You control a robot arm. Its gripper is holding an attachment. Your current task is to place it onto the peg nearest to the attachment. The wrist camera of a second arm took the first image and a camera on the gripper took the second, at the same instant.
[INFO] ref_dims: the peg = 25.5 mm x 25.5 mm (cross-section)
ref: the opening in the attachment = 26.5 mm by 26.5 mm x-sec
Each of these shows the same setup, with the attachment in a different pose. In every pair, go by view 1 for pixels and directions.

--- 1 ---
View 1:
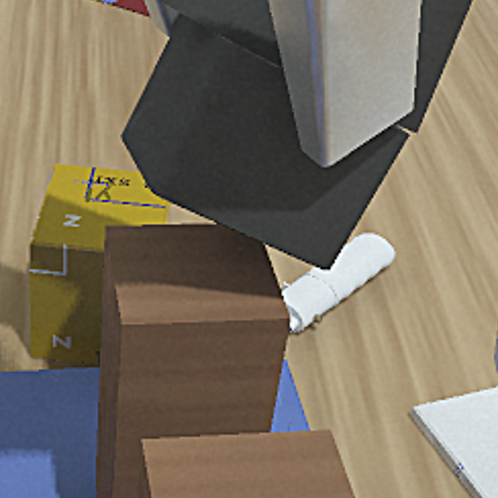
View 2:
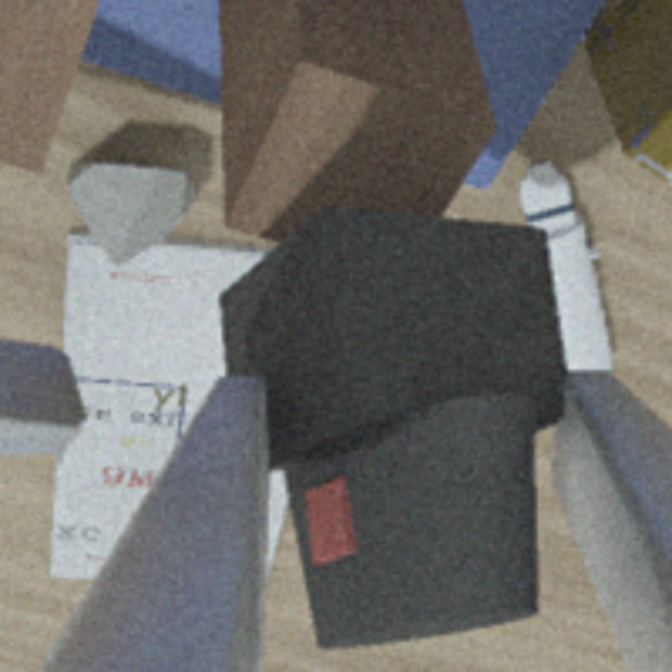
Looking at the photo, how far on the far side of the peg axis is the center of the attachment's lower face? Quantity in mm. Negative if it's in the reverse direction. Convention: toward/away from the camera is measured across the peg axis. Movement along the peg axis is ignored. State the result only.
4.2
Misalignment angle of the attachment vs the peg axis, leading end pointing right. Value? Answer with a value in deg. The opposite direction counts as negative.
-22
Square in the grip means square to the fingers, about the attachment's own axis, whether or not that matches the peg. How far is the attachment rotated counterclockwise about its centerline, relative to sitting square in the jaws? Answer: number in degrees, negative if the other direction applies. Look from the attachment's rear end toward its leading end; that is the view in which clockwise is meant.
-27
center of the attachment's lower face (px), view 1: (220, 201)
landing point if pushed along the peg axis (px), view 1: (213, 256)
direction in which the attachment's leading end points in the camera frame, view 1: [-0.45, 0.83, 0.32]
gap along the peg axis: 10.4 mm

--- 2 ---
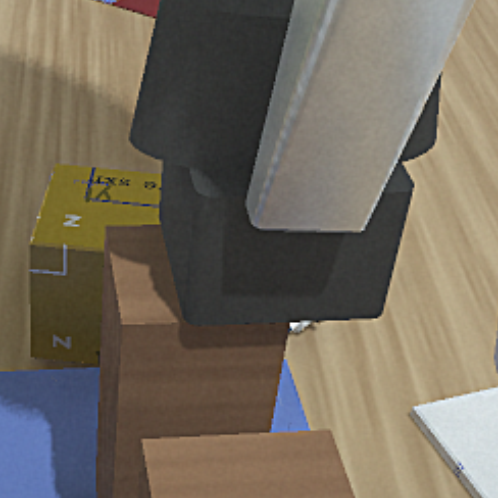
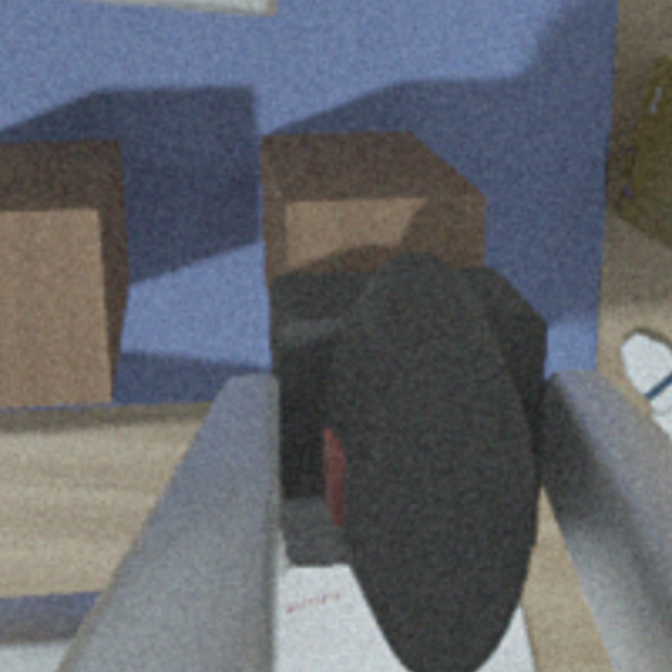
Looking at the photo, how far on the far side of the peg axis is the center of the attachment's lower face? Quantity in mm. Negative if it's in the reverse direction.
2.8
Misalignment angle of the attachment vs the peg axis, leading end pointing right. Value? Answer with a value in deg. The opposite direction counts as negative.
0
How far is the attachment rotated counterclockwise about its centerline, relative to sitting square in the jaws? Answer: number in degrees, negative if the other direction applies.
0
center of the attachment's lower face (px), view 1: (265, 262)
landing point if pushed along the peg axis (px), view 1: (264, 268)
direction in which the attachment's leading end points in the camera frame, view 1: [-0.05, 0.76, 0.65]
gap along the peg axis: 1.2 mm

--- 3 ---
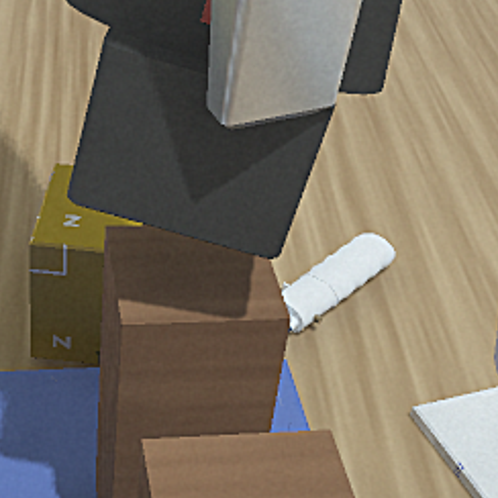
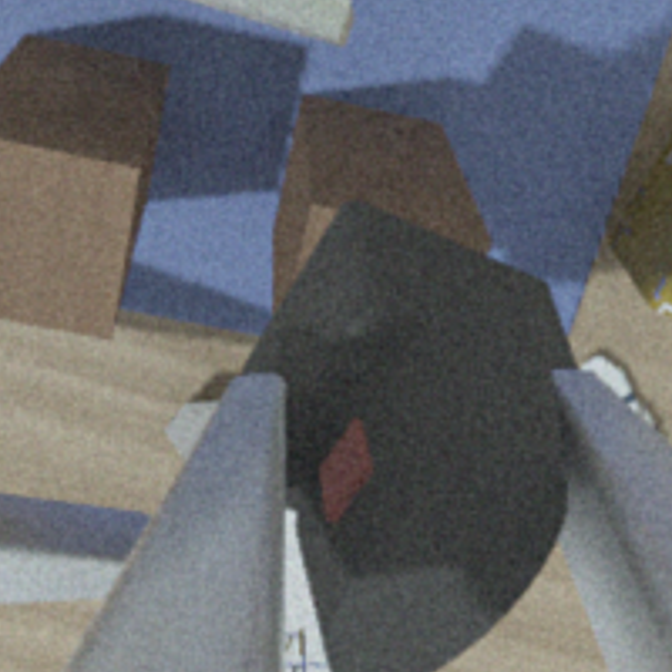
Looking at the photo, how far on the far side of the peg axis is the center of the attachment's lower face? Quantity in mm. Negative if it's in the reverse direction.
-1.0
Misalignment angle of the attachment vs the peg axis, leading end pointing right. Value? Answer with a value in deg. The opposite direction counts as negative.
-11
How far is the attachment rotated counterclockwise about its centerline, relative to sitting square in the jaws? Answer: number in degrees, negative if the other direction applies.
-28
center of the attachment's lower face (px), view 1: (181, 187)
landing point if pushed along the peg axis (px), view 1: (173, 271)
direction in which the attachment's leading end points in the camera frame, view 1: [-0.25, 0.81, 0.53]
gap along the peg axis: 15.6 mm

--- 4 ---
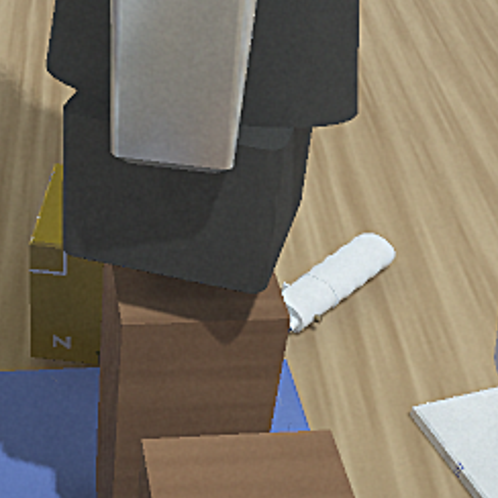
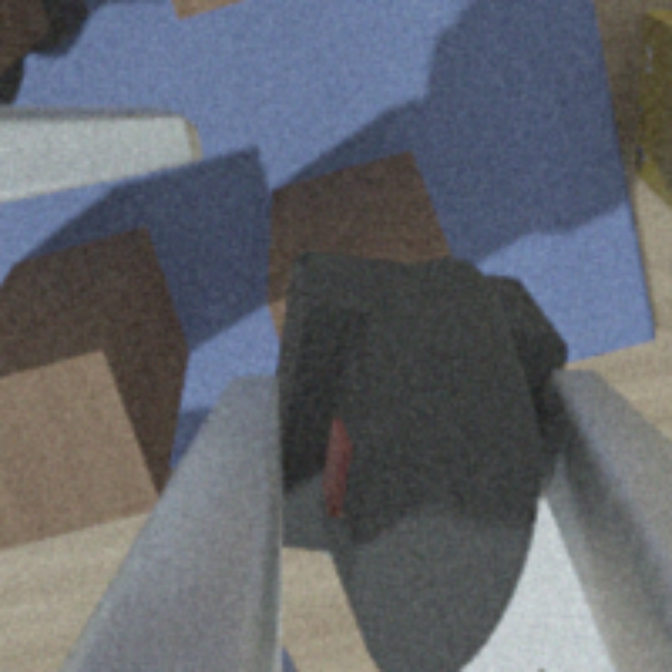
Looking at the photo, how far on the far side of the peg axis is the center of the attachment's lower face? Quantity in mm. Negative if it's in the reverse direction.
0.8
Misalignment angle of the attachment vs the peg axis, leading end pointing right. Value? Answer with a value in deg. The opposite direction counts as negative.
1
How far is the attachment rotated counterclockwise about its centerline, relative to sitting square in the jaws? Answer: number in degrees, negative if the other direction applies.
-9
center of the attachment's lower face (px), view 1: (187, 223)
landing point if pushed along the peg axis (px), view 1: (183, 266)
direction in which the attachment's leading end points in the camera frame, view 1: [-0.04, 0.80, 0.60]
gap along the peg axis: 8.1 mm
